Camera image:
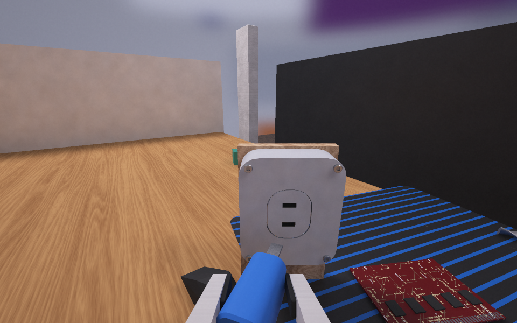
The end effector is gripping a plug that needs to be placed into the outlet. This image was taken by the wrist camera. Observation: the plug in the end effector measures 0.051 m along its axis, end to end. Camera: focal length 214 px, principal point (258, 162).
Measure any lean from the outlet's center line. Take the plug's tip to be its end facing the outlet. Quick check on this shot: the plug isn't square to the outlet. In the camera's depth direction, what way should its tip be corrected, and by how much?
Toward the camera, 7°
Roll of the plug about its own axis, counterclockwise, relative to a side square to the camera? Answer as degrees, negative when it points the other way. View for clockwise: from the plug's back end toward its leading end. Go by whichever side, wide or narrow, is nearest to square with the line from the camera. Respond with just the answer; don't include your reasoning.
+17
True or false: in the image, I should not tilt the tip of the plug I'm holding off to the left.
False
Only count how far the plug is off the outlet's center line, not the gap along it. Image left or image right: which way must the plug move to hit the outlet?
Image right
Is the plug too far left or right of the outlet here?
left
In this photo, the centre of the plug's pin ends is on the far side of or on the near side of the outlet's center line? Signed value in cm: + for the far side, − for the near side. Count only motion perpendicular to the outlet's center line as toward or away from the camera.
+1.6
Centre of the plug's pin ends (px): (276, 254)
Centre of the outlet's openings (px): (288, 215)
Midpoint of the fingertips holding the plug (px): (258, 280)
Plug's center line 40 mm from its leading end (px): (249, 319)
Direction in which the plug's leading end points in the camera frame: [0.35, -0.23, 0.91]
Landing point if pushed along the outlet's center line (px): (275, 241)
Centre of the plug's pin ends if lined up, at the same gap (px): (291, 226)
